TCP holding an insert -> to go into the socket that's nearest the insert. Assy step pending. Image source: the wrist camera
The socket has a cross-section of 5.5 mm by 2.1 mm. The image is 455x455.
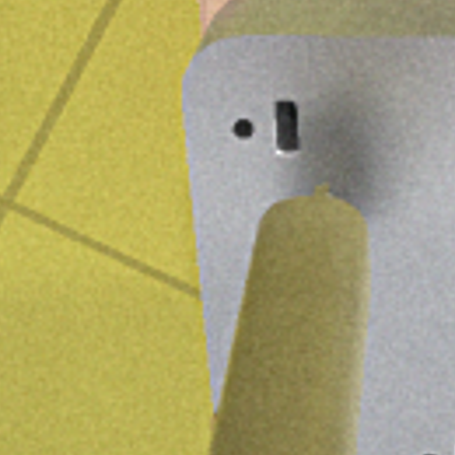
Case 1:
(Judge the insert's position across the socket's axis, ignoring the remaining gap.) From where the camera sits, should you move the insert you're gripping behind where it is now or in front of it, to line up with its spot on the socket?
In front
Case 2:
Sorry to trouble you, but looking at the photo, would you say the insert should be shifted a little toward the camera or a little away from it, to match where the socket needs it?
toward
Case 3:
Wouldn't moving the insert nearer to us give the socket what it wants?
Yes
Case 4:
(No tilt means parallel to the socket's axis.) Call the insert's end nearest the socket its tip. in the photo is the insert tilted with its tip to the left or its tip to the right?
left
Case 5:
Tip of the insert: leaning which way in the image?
Left
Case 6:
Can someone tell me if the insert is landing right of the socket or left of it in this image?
It's landing right of it.
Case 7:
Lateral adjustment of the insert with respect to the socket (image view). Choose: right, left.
Left
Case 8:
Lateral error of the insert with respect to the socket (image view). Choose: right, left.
Right
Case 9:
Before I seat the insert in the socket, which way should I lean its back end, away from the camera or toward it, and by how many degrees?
Toward the camera, by 3 degrees.
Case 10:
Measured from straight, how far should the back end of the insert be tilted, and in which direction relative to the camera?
3°, toward the camera
